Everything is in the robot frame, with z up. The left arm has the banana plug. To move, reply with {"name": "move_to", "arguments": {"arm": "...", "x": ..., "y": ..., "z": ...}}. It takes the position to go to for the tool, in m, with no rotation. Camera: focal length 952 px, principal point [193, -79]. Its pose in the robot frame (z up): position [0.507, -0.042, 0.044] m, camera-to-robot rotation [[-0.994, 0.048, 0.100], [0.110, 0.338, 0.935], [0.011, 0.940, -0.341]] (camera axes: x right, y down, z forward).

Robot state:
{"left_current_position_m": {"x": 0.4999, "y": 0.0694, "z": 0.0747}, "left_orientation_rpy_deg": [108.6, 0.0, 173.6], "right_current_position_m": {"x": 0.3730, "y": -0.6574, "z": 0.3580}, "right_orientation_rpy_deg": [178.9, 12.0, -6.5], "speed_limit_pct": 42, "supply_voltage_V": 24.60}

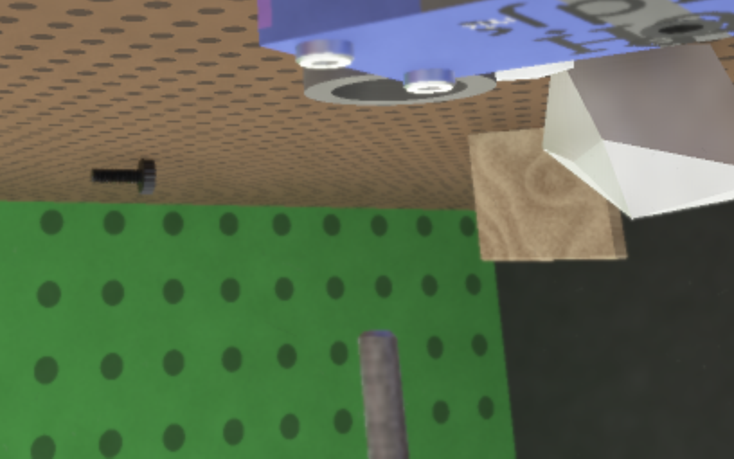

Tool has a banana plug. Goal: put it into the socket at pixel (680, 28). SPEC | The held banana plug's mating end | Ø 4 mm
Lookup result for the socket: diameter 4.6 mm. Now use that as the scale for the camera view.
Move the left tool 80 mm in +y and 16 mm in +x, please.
{"name": "move_to", "arguments": {"arm": "left", "x": 0.5159, "y": 0.1494, "z": 0.0747}}
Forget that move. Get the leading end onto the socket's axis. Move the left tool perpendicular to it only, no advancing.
{"name": "move_to", "arguments": {"arm": "left", "x": 0.4638, "y": 0.0703, "z": 0.0747}}
